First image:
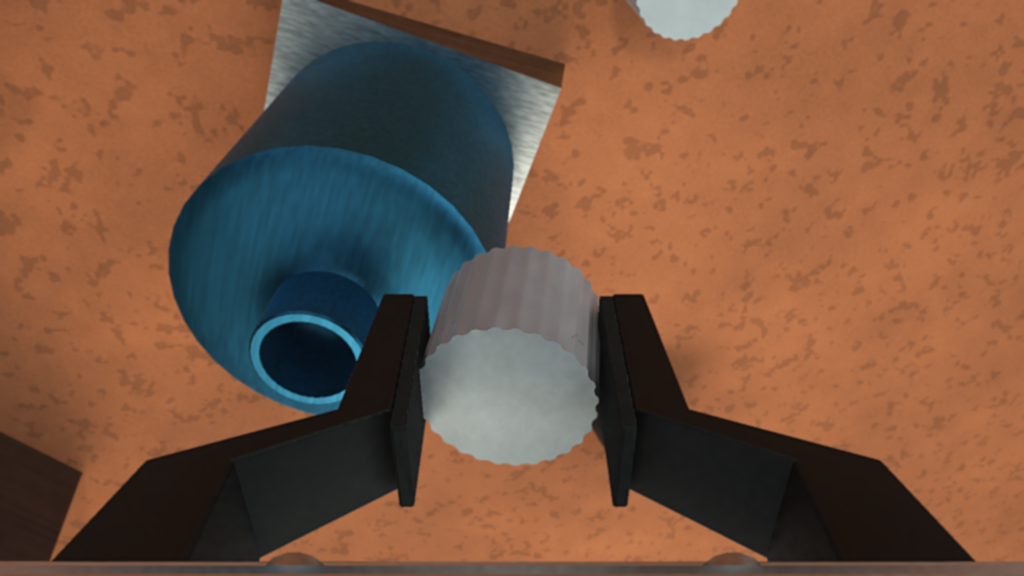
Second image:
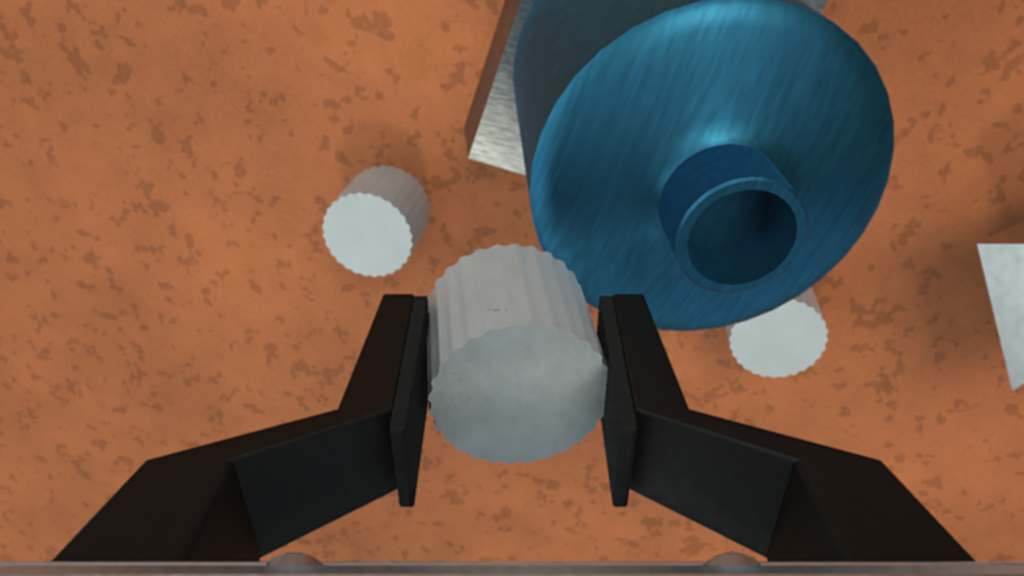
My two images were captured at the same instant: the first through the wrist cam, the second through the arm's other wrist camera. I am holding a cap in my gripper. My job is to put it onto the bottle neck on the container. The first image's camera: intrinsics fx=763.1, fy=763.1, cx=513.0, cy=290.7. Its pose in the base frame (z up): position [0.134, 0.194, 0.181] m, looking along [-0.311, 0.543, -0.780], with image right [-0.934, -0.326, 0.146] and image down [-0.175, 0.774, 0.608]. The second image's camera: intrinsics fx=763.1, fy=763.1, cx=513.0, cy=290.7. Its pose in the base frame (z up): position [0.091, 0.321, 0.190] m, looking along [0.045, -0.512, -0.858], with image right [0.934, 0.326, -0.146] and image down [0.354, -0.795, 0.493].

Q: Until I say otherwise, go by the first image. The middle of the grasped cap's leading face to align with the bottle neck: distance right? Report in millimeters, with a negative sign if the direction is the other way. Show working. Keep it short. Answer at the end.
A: Leading end at (521, 313), bottle neck at (308, 360)
Gap along the axis ≈ 0.9 mm
Pushed straight on, it lands at (521, 310)
Its miss has a component of 193.2 px right
Scale that way ≈ 6.38 px/mm
Offset = 193.2 / 6.38 = 30.3 mm
Answer: -30.3
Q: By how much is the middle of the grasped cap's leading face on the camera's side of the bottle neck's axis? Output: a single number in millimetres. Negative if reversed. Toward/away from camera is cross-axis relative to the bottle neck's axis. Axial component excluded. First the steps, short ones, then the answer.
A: The first image: leading end at (521, 313), bottle neck at (308, 360)
The second image: leading end at (505, 312), bottle neck at (742, 239)
Let g be the gap along the axis, d the offset away from the first image's camera, and s the offset to the right in the first image
s ≈ 30.3 mm
In the first image it looks -18.0 mm out along the axis: 0.68 g + 0.72 d - 0.13 s = -18.0
In the second image it looks -7.8 mm out along the axis: 0.58 g - 0.52 d - 0.63 s = -7.8
Solving: g = 1.1 mm, d = -20.5 mm
Answer: 20.5
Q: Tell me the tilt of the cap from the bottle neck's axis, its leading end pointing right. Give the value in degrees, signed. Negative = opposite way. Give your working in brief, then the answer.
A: Leading end at (521, 313)
10 mm back along its center line: (514, 355)
If it were straight, that would be at (518, 355)
The difference has a component of 4.0 px left
At about 7.03 px/mm, that's 4.0 / 7.03 = 0.6 mm
Its back end leans asin(0.6 / 10) = 3° that way, so its leading end points right
Answer: 3
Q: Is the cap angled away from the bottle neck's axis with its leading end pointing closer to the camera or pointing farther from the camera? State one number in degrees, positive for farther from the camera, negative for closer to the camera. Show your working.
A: Leading end at (521, 313)
10 mm back along its center line: (514, 355)
If it were straight, that would be at (518, 355)
The difference has a component of 1.1 px farther from the camera
At about 5.62 px/mm, that's 1.1 / 5.62 = 0.2 mm
Its back end leans asin(0.2 / 10) = 1° that way, so its leading end points closer to the camera
Answer: -1
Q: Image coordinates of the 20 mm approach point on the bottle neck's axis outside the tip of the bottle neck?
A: (269, 450)
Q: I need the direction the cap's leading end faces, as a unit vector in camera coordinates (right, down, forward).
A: [0.11, -0.56, 0.82]
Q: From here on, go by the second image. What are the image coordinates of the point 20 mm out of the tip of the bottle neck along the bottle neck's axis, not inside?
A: (789, 319)
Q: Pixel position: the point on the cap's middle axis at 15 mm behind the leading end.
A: (516, 376)
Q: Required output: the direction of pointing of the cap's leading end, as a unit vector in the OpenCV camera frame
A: [-0.11, -0.55, 0.83]
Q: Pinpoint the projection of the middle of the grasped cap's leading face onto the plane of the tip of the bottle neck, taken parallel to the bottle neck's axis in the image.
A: (505, 309)
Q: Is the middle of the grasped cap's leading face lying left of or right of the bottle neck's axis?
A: Left
